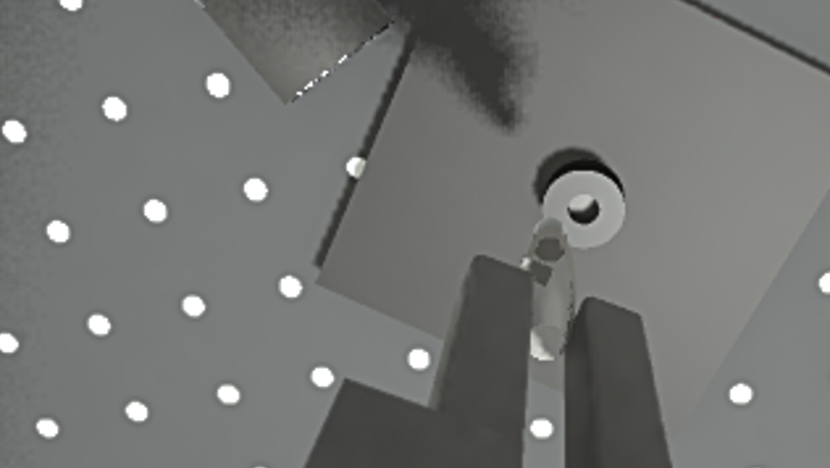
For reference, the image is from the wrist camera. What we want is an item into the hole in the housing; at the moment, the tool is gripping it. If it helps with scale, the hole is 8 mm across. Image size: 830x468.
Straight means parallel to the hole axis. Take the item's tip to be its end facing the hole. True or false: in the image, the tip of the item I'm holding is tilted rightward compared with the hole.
False
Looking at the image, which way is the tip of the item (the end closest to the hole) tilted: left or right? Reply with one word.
left
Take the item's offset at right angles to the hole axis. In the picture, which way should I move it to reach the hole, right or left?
right
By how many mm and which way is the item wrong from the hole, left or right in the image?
7.2 mm left
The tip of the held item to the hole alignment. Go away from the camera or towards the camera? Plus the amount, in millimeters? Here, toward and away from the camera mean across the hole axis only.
5.9 mm away
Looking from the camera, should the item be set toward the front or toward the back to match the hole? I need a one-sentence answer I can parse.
It should be set toward the back.
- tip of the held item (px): (550, 232)
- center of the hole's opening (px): (583, 209)
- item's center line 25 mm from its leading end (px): (548, 277)
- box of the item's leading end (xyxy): [534, 216, 566, 247]
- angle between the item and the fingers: 0 deg
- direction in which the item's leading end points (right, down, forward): [0.00, -0.32, 0.95]
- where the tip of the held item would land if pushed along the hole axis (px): (557, 184)
